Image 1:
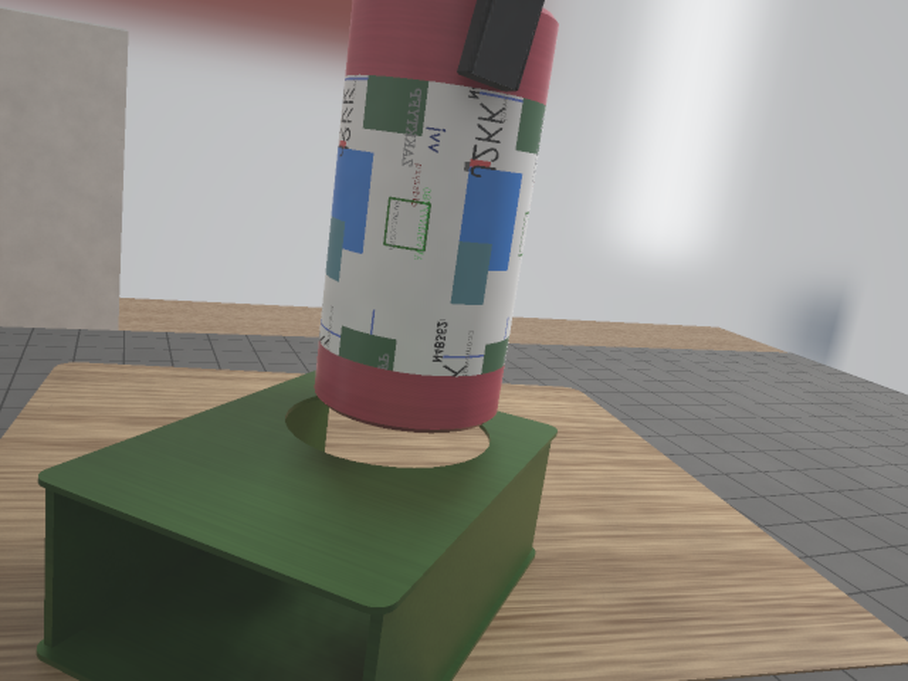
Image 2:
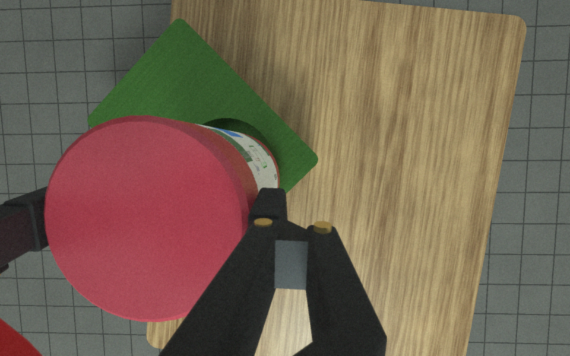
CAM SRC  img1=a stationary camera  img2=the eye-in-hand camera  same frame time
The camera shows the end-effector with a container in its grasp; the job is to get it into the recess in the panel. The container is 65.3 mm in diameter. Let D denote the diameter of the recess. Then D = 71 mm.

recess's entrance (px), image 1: (389,424)
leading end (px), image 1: (406,400)
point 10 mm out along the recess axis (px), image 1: (392,397)
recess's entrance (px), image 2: (226,167)
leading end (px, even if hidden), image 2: (233,179)
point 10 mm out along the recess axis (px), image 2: (223,168)
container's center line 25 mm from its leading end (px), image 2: (225,183)
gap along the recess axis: 6.6 mm
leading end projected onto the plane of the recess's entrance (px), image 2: (235,178)
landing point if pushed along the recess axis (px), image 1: (404,418)
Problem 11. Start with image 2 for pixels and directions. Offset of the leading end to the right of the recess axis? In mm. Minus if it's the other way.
6.5
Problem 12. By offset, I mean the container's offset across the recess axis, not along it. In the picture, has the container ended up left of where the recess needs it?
No
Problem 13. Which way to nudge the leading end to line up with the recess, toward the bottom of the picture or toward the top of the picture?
up
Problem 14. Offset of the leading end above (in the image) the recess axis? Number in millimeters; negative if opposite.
-7.7
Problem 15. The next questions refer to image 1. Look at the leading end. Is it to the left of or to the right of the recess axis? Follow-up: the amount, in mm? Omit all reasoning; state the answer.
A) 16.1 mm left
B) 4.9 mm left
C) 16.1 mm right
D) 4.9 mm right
D
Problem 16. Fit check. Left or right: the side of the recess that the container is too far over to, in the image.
Right
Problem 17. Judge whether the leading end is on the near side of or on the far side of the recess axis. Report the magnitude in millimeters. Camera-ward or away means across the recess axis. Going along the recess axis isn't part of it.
8.7 mm to the far side
